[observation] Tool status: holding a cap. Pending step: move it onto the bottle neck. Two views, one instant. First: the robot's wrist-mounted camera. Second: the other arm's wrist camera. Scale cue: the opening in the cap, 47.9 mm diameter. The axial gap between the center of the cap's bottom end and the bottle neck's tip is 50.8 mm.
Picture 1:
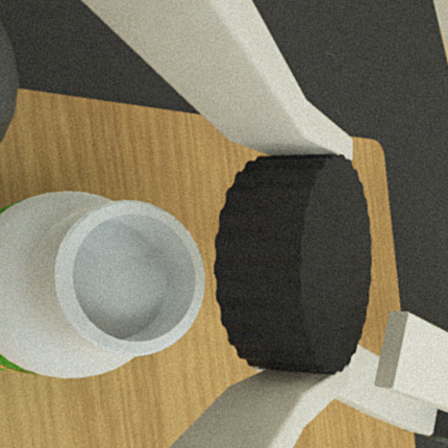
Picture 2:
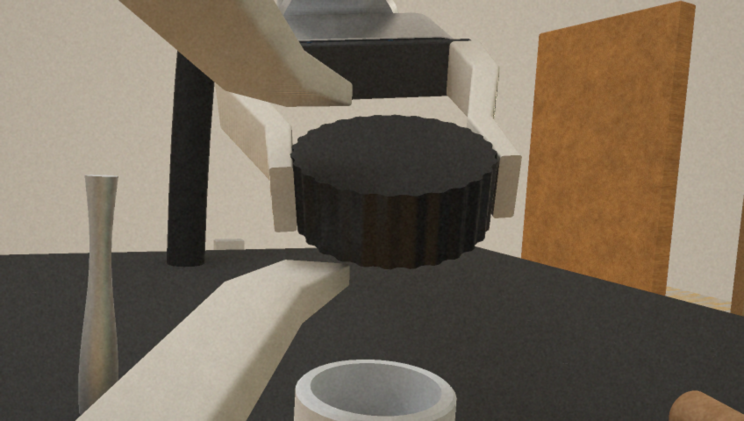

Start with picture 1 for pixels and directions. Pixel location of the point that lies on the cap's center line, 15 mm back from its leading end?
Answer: (327, 264)
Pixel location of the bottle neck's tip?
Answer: (139, 277)
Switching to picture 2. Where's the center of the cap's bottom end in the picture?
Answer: (391, 214)
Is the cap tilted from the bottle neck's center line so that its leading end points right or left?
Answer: right
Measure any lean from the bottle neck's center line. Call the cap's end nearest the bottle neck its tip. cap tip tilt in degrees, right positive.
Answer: 2
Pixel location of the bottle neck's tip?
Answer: (376, 386)
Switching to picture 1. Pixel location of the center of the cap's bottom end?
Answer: (270, 263)
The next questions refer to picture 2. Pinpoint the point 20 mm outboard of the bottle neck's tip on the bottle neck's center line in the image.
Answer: (380, 319)
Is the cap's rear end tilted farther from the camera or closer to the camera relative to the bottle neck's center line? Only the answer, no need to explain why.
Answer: closer
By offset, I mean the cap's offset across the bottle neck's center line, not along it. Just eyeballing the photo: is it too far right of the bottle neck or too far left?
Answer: It's too far right.
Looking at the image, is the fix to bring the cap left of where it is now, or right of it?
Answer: The fix is to bring it left.
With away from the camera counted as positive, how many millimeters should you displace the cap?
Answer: 6.6 mm
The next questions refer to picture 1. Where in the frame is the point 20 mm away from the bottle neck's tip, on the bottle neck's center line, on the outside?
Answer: (177, 273)
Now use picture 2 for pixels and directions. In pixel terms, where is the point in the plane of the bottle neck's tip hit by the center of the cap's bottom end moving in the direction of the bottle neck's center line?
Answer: (380, 396)
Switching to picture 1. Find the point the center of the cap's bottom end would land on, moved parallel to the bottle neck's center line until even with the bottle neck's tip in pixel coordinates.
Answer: (160, 275)
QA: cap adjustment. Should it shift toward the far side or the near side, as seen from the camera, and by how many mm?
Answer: Near side, 6.8 mm
